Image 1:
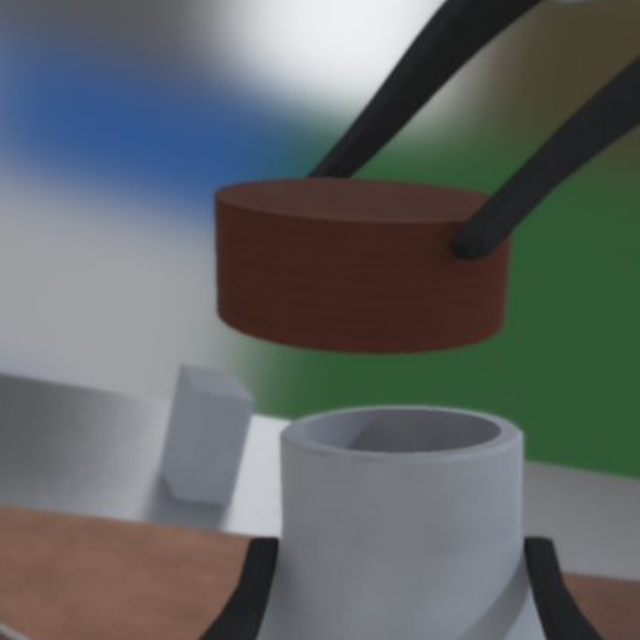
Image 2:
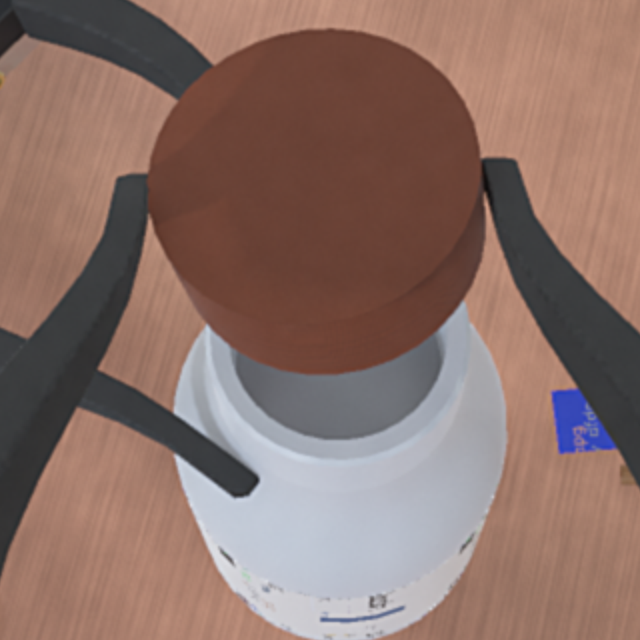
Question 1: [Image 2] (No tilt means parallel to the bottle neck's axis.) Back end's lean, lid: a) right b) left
b

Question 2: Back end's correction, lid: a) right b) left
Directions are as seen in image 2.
a

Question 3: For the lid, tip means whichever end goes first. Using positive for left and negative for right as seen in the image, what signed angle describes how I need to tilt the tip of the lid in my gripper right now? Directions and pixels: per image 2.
7°

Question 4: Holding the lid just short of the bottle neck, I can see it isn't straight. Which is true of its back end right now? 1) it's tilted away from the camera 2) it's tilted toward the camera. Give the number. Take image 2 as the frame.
1

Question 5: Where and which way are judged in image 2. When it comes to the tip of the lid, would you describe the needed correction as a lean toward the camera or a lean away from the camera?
Away

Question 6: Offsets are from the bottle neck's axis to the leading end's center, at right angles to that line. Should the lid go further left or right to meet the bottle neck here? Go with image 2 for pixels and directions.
right

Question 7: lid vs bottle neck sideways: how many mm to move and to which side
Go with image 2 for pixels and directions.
0.9 mm, right

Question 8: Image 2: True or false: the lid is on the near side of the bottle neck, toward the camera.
False
